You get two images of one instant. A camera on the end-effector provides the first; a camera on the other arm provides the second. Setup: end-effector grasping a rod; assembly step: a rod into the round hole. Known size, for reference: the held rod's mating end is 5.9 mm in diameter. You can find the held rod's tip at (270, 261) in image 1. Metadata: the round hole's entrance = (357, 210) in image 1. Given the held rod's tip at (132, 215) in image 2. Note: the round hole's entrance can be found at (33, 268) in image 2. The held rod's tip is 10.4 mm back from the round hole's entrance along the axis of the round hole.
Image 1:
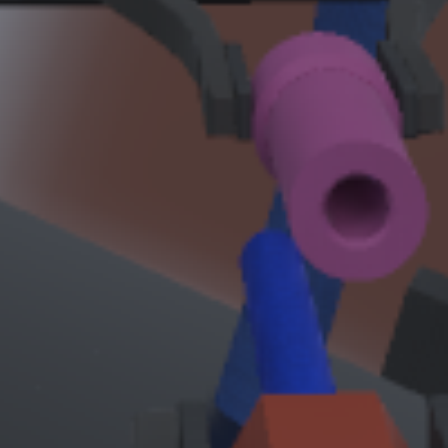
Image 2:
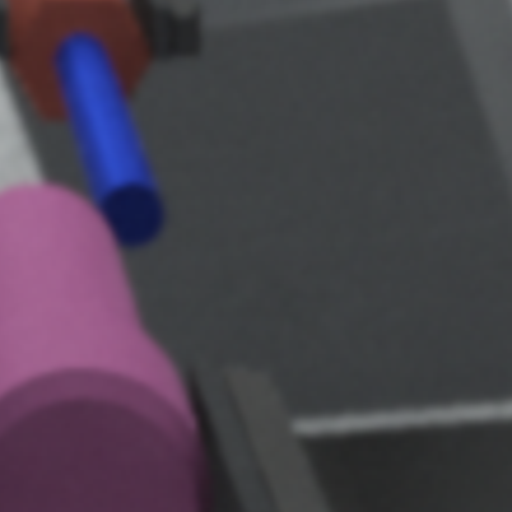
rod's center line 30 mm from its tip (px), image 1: (307, 433)
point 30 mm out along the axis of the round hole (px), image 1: (413, 361)
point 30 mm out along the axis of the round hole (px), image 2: (3, 124)
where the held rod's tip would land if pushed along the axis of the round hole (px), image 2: (152, 272)
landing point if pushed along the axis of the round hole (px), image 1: (260, 215)
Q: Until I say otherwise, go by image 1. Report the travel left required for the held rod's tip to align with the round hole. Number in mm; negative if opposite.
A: -10
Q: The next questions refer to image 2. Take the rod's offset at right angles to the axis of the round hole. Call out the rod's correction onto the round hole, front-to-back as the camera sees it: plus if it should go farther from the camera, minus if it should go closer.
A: -3 mm
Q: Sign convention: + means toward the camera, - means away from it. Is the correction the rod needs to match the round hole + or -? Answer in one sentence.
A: The correction is +.
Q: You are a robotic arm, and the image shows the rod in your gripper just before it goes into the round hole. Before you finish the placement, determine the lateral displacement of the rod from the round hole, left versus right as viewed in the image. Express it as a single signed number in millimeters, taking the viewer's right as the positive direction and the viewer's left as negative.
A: +9 mm
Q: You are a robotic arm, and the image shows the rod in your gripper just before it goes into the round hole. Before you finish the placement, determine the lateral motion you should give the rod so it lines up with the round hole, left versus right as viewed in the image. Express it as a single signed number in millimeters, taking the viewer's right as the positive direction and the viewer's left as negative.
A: -9 mm
